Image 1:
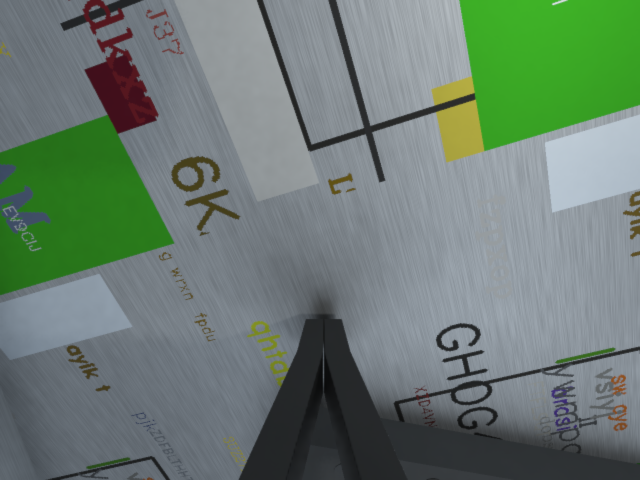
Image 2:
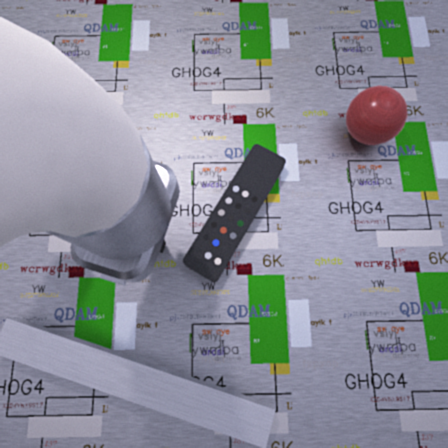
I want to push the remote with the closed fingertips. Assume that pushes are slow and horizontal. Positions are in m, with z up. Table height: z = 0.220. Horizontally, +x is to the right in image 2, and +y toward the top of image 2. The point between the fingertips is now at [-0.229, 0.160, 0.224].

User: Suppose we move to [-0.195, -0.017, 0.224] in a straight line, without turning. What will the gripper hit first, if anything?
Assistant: The steel bar
